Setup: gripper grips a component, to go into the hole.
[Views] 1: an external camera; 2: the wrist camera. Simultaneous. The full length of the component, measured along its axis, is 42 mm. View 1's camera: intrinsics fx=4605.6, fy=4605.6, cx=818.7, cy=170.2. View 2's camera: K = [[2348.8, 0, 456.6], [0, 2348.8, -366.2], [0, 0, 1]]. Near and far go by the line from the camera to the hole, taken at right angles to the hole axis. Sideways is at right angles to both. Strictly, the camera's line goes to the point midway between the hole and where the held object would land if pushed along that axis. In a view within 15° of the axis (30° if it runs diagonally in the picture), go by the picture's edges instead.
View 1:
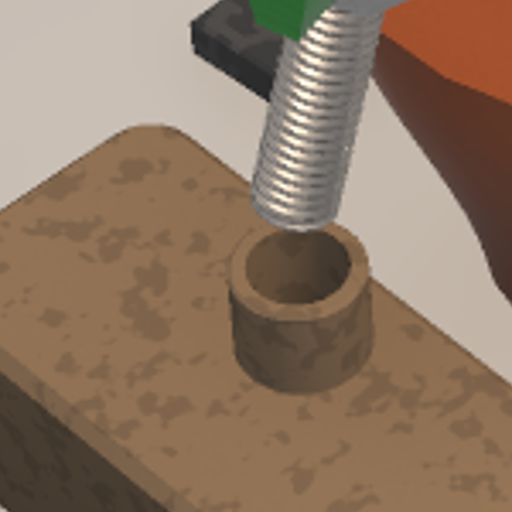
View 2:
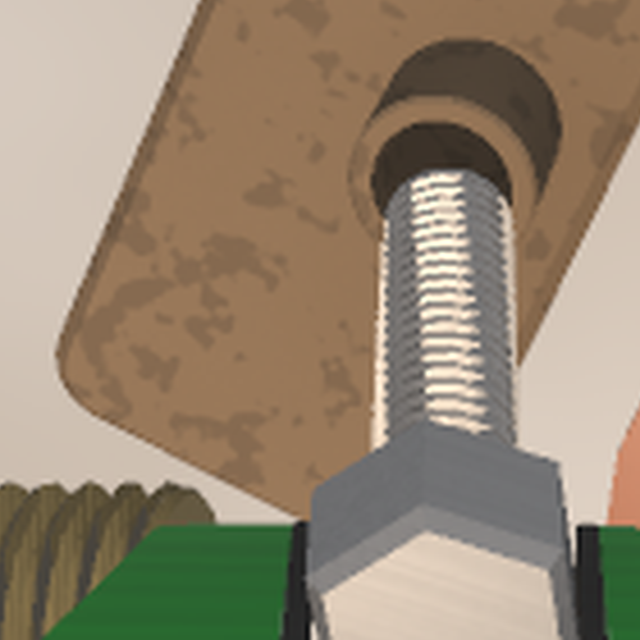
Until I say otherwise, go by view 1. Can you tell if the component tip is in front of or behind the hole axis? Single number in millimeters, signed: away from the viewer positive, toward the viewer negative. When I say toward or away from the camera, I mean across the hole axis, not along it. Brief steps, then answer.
View 1: tip at (293, 203), hole at (297, 266)
View 2: tip at (448, 219), hole at (441, 188)
Let g be the gap along the axis, d the offset away from view 1's camera, and s the offset to the right in view 1
s ≈ 0.0 mm
In view 1 it looks 6.7 mm out along the axis: 0.67 g + 0.74 d = 6.7
In view 2 it looks 1.9 mm out along the axis: 0.47 g - 0.69 d + 0.55 s = 1.9
Solving: g = 7.4 mm, d = 2.3 mm
So: 2.3
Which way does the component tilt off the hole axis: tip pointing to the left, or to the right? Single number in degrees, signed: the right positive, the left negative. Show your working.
Tip at (293, 203)
20 mm back along its center line: (325, 62)
If it were straight, that would be at (283, 74)
The difference has a component of 43.2 px to the right
At about 9.54 px/mm, that's 43.2 / 9.54 = 4.5 mm
Its back end leans asin(4.5 / 20) = 13° that way, so its tip points to the left
So: -13
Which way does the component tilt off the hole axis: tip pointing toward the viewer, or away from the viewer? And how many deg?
6 degrees toward
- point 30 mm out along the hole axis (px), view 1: (282, 72)
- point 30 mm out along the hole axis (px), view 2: (350, 381)
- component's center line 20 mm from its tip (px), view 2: (446, 392)
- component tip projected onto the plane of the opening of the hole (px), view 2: (466, 177)
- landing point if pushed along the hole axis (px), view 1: (297, 250)
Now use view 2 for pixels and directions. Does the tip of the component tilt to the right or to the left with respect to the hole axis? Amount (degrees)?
14 degrees left
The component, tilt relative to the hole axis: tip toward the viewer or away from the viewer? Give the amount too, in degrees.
4 degrees toward
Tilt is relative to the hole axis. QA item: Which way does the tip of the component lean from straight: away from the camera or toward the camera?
The tip leans 4° toward the camera.
